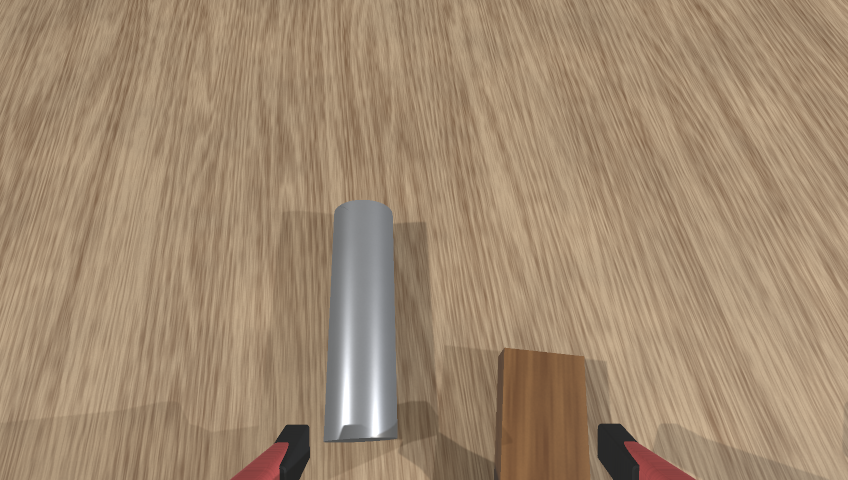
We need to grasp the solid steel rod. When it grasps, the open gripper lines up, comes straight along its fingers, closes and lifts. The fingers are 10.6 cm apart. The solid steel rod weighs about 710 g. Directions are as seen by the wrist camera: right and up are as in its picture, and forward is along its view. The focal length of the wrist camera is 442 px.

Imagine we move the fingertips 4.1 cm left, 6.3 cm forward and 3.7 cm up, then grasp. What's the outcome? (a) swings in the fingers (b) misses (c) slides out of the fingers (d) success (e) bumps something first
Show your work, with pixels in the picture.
Open fingertips: [260, 313] and [467, 312]
Their height above the table: 0.9 cm
Way in: clear.
The fingers overlap it by 2.9 cm from their tips.
Width at the pads: 3.2 cm
Once gripped, the pads press on it head-on.
Weight: about 710 g
Center of mass: [362, 314]
The pads can hold that.
Answer: d
